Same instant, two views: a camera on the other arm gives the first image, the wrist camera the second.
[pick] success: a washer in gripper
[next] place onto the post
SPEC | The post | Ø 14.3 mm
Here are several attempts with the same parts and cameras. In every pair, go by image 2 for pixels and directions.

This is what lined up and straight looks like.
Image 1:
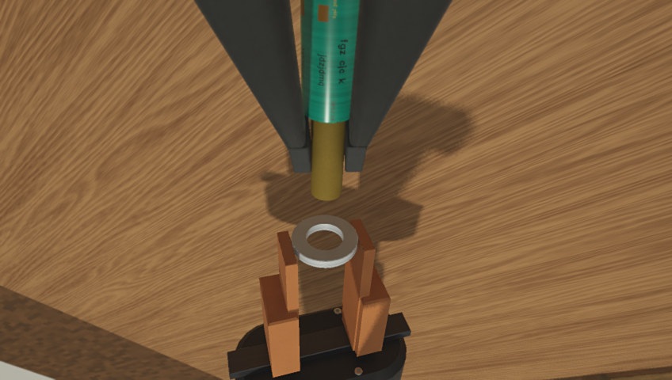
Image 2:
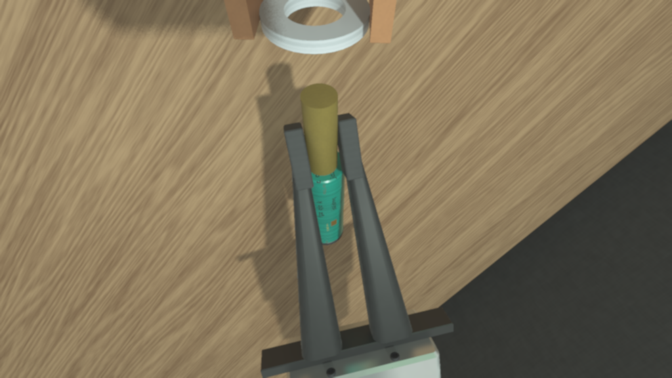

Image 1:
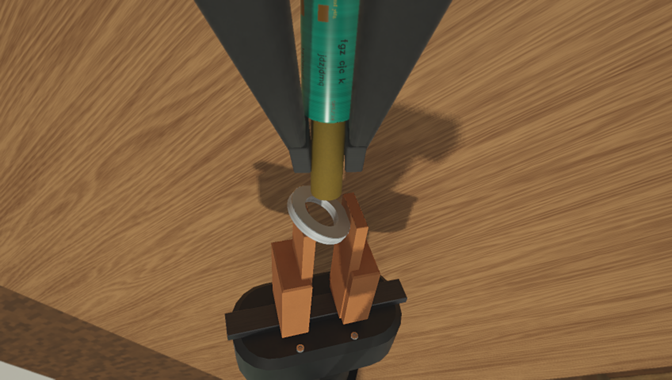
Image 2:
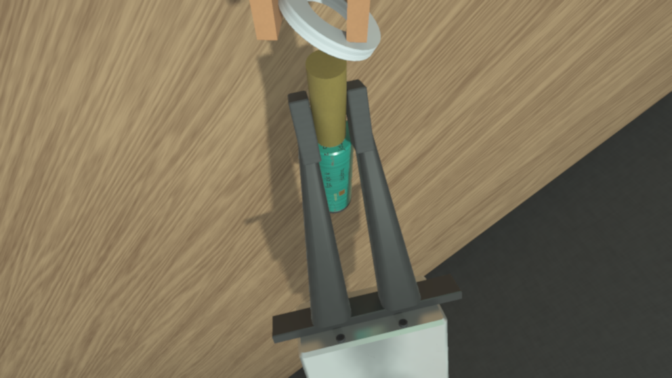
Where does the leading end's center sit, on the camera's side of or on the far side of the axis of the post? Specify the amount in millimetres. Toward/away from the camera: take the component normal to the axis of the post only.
2.6 mm to the far side

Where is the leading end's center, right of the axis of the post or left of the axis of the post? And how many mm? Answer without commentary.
1.2 mm right
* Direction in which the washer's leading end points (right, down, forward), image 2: [-0.47, 0.51, 0.72]

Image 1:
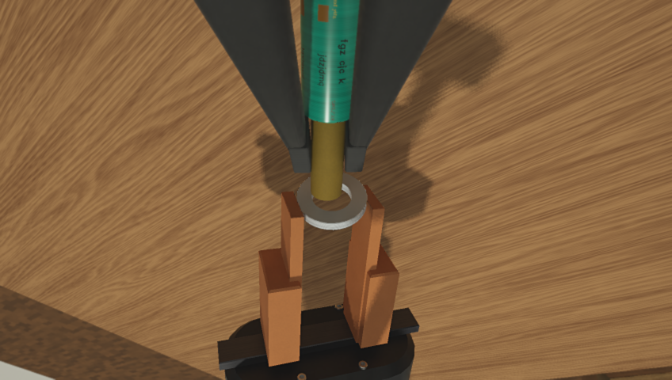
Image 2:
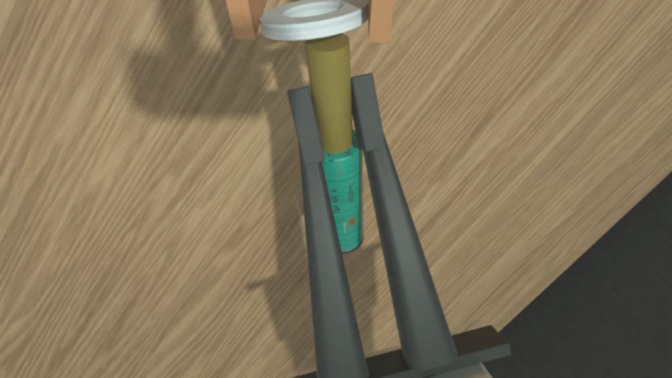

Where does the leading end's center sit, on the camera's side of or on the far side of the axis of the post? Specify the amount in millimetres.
2.0 mm to the far side

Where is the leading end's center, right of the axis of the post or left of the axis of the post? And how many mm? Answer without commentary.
3.0 mm left
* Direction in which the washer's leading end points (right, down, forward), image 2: [0.13, 0.78, 0.61]

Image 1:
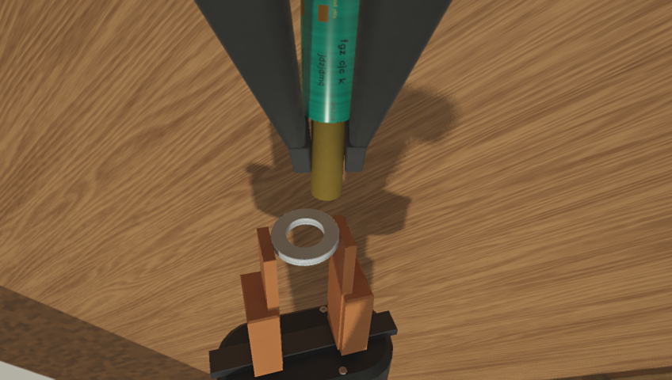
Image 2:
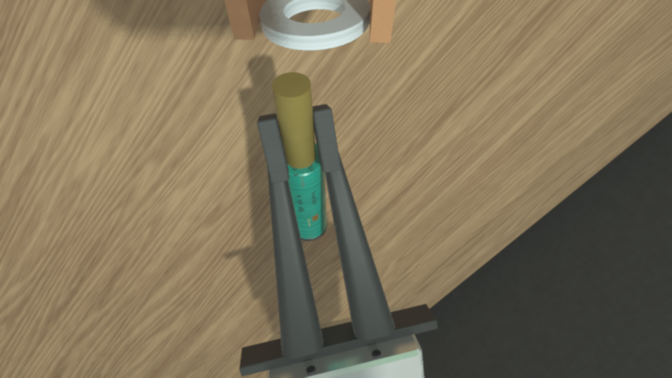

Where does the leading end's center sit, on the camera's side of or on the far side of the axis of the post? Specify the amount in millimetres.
1.5 mm to the camera's side

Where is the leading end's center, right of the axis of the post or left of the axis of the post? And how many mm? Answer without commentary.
10.0 mm right
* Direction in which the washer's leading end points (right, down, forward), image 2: [0.05, 0.63, 0.77]
